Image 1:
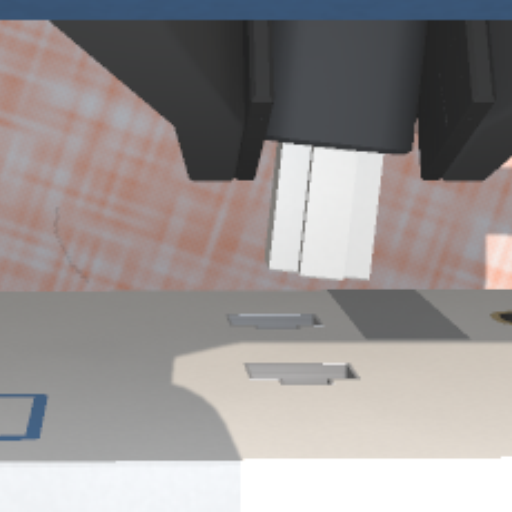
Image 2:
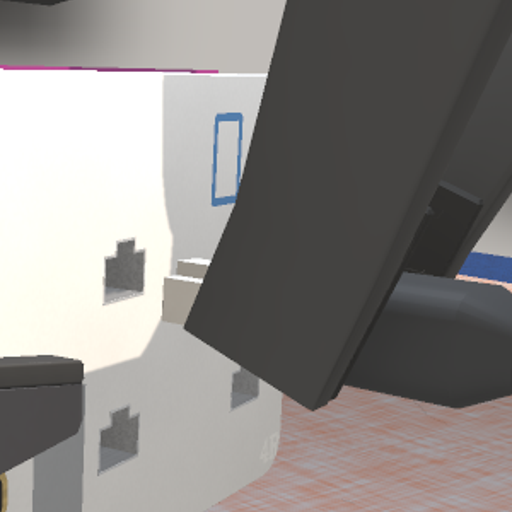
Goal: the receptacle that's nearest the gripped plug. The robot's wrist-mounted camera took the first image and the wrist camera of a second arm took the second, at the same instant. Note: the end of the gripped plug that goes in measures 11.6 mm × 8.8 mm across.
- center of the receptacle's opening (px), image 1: (300, 371)
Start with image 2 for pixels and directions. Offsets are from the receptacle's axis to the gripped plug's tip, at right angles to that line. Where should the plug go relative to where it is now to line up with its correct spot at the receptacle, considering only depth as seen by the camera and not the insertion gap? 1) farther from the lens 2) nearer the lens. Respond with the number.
1
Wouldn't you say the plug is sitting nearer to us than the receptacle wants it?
Yes
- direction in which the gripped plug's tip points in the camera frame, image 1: [-0.11, 0.99, 0.04]
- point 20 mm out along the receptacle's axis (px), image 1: (301, 200)
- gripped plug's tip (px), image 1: (315, 270)
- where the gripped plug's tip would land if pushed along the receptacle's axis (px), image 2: (118, 285)
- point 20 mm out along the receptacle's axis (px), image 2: (240, 292)
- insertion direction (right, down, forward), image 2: [-0.79, -0.10, 0.60]
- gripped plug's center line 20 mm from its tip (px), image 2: (303, 315)
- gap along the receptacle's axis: 1.16 cm
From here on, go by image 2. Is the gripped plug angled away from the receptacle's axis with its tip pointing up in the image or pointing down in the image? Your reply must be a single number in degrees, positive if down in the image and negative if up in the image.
-1
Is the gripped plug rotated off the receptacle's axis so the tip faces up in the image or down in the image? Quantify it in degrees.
up, 1°
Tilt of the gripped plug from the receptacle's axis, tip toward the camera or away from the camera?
away
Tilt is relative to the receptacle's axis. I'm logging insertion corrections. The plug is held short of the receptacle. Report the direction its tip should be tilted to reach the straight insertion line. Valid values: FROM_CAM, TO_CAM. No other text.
TO_CAM
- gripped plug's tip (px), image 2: (183, 295)
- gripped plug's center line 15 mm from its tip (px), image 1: (329, 143)
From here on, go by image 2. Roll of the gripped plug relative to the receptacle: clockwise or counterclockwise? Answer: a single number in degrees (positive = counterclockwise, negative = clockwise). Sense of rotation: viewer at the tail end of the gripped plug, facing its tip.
-2
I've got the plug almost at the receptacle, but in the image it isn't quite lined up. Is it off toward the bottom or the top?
bottom
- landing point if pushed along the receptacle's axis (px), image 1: (315, 368)
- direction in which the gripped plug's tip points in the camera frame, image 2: [-0.72, -0.11, 0.68]
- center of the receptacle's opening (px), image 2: (124, 276)
